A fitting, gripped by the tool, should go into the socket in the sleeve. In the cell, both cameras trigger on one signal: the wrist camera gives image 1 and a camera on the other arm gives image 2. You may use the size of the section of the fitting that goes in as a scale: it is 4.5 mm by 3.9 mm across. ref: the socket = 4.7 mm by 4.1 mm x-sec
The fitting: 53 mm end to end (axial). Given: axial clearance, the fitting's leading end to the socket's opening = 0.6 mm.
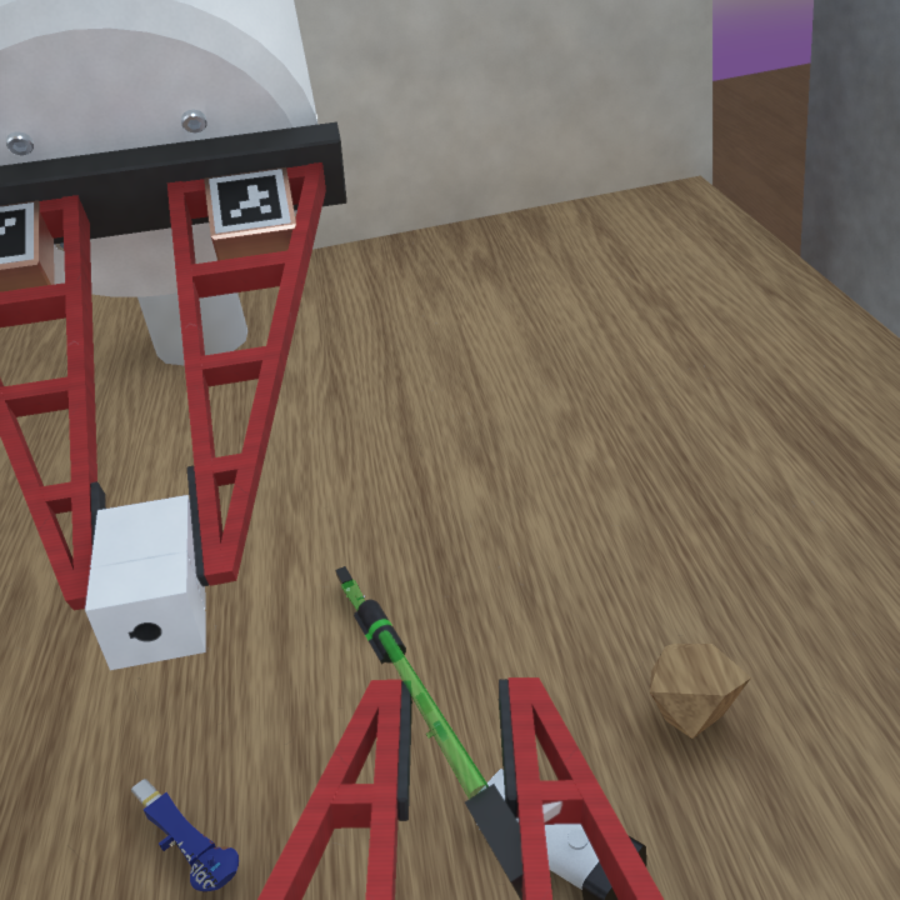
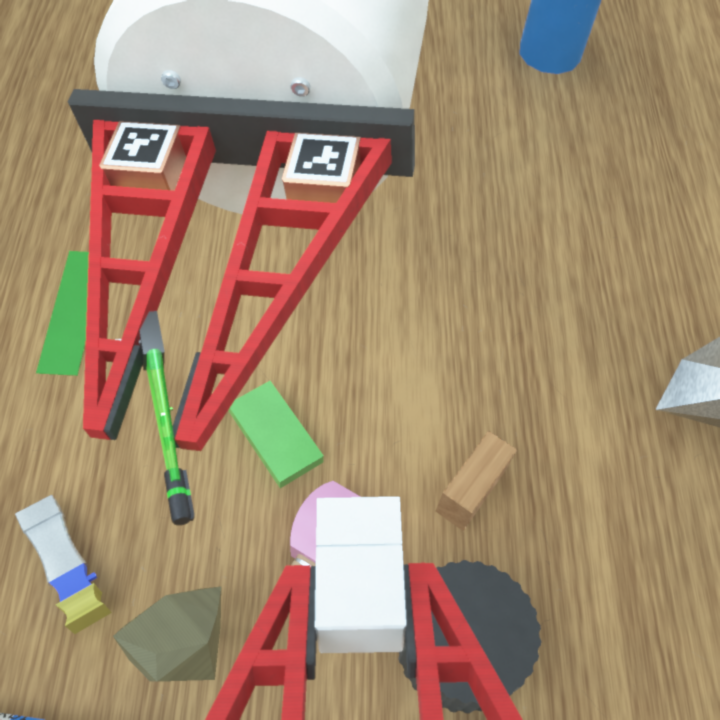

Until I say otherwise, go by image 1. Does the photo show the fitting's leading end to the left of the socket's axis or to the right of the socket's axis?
Right
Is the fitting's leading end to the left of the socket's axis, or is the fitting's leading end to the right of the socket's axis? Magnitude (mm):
Right, 34 mm
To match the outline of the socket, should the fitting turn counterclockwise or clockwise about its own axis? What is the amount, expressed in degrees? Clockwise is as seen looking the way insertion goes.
Clockwise, 13°
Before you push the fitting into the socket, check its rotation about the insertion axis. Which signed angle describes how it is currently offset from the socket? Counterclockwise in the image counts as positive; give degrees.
+13°
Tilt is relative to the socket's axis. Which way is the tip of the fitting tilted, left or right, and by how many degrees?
Left, 15 degrees
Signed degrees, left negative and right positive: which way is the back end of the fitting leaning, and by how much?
+15°
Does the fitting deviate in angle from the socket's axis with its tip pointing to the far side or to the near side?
Far side
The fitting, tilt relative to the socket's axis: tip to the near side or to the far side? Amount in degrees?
Far side, 2°
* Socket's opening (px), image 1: [147, 632]
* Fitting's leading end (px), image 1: [367, 607]
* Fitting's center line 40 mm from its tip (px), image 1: [483, 801]
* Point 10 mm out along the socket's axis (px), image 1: [144, 681]
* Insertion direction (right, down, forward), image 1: [-0.19, -0.60, 0.78]
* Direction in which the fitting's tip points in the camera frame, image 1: [-0.45, -0.53, 0.72]
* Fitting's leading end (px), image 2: [181, 521]
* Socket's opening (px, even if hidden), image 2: [358, 514]
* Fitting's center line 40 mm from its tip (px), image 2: [154, 362]
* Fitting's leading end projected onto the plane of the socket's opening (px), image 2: [181, 524]
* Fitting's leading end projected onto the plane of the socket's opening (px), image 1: [366, 604]
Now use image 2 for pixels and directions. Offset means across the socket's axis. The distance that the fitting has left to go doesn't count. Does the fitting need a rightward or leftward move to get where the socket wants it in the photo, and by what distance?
Rightward, 34 mm
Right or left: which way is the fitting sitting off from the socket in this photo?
left
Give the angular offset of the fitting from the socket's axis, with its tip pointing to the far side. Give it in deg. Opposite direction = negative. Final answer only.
-2
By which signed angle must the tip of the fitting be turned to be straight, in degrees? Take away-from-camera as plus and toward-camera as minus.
+2°
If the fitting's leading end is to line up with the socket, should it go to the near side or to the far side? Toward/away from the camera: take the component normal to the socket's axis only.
Near side
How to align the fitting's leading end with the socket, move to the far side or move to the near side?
Near side
